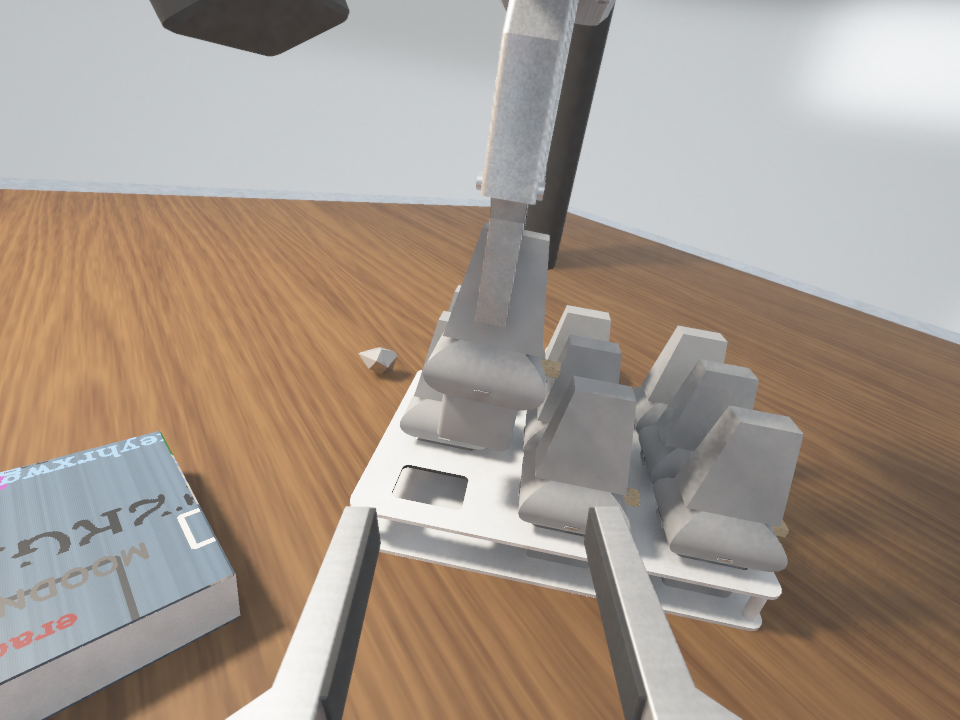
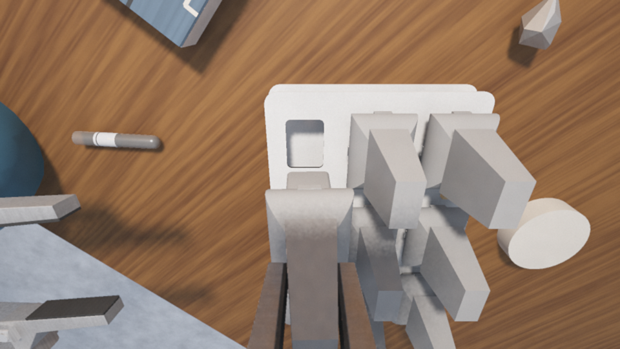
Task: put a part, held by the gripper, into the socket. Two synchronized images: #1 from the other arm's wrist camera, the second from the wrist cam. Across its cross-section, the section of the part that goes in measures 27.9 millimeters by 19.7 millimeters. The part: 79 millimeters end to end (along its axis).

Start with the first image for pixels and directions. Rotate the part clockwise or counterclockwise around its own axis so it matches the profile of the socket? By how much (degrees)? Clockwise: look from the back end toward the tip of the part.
0°

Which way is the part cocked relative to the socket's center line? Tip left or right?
left

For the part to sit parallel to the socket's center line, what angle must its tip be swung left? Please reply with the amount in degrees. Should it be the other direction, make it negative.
-2

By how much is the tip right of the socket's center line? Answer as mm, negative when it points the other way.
14.2

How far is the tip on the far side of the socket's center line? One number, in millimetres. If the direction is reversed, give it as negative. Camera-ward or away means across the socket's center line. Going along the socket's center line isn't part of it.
0.7

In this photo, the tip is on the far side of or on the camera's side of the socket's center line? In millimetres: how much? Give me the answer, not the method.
0.7 mm to the far side
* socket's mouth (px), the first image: (431, 486)
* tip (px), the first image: (474, 431)
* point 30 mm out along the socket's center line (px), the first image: (439, 427)
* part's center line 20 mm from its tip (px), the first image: (484, 387)
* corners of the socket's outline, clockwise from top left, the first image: (404, 463), (469, 476), (461, 511), (389, 496)
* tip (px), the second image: (308, 194)
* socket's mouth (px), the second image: (304, 144)
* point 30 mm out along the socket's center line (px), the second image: (303, 169)
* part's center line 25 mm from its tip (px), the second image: (309, 227)
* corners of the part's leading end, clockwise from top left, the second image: (288, 171), (327, 171), (326, 215), (290, 216)
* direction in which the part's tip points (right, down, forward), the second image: [-0.03, -0.50, 0.87]
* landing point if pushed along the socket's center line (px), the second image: (308, 167)
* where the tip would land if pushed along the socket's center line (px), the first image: (464, 489)

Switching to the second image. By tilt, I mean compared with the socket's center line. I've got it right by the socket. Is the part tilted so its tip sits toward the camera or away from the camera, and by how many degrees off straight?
Tip toward the camera, 2°

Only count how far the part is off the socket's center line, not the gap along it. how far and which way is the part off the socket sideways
2.3 mm right
